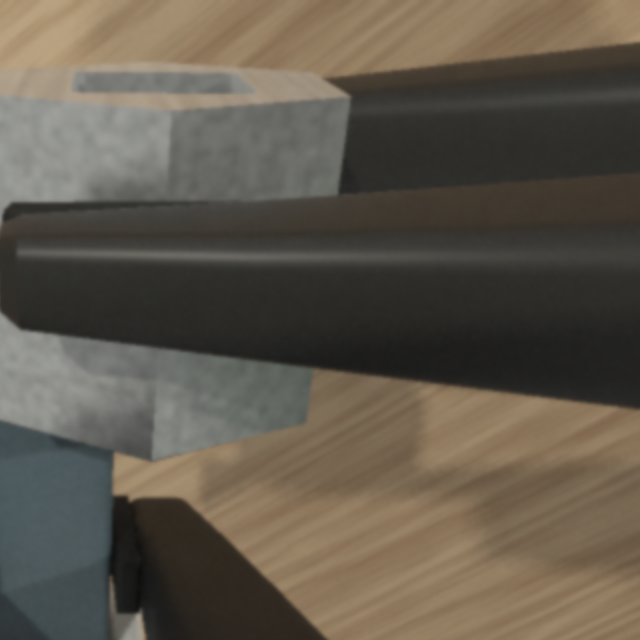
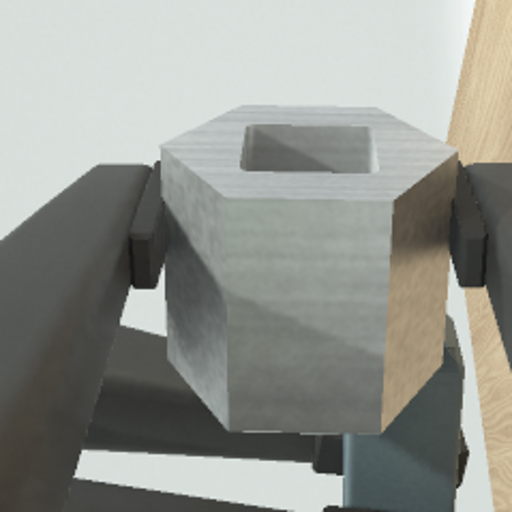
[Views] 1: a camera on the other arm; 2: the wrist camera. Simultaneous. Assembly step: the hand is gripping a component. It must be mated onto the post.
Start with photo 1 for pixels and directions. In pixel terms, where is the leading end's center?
[143, 388]

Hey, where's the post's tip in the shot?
[50, 344]

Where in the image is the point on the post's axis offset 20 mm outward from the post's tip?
[48, 128]

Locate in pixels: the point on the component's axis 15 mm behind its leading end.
[152, 214]

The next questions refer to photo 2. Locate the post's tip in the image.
[404, 327]

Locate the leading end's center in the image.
[304, 364]

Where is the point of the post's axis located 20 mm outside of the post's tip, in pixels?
[411, 164]

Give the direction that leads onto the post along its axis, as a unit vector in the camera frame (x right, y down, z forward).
[0.00, 0.93, 0.38]

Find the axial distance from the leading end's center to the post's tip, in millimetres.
0

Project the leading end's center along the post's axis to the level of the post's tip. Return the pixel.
[304, 366]

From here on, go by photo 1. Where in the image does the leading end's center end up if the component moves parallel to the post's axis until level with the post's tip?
[143, 392]

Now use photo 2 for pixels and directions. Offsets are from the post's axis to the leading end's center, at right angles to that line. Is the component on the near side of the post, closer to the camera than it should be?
Yes

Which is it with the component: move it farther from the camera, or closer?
Move it farther from the camera, 9 mm.

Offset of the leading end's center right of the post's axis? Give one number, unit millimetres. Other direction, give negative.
-11

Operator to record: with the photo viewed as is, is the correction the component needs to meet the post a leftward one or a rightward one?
Rightward
